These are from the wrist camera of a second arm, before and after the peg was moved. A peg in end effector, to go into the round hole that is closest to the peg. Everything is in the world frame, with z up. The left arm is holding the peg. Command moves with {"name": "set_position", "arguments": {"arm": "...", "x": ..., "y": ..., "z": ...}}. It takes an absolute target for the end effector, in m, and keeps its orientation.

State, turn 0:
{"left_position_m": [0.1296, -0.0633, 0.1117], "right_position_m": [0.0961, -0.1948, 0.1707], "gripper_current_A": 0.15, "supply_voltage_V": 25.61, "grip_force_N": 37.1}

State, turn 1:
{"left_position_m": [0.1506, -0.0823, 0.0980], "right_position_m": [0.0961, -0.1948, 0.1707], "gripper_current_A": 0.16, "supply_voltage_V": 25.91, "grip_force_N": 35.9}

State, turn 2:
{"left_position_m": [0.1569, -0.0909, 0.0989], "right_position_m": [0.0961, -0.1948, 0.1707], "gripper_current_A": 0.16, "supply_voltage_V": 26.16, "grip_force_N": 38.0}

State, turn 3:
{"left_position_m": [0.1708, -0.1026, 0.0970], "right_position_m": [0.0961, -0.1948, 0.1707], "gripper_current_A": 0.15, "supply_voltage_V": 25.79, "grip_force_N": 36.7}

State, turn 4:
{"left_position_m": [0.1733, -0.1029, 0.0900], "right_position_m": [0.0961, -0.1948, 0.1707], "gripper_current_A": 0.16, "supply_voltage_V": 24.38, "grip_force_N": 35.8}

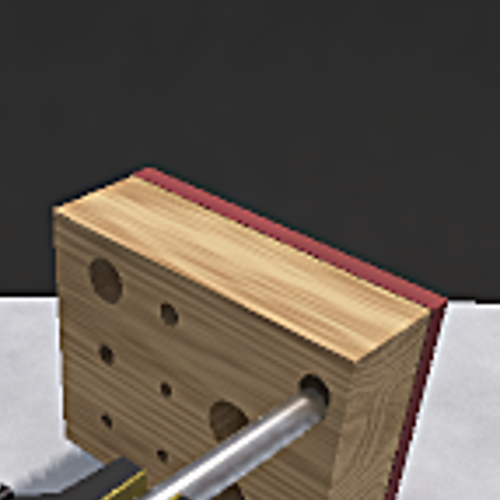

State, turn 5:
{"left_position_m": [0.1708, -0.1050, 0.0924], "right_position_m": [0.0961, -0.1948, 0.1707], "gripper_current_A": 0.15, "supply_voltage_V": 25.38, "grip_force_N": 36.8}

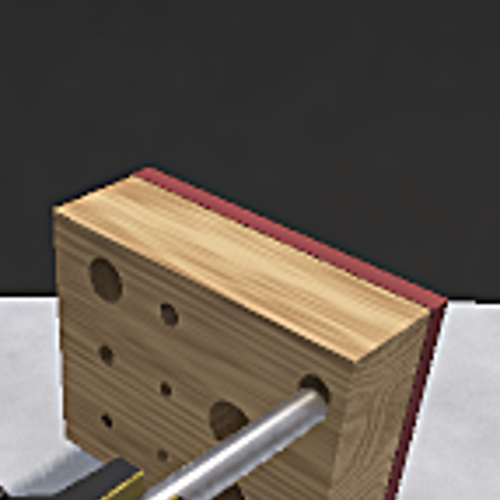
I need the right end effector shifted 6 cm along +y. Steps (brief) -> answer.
Now at [0.0961, -0.1948, 0.1707]
Move by [0.0000, 0.0600, 0.0000]
x: 0.0961 + 0.0000 = 0.0961
y: -0.1948 + 0.0600 = -0.1348
z: 0.1707 + 0.0000 = 0.1707
Answer: {"name": "set_position", "arguments": {"arm": "right", "x": 0.0961, "y": -0.1348, "z": 0.1707}}
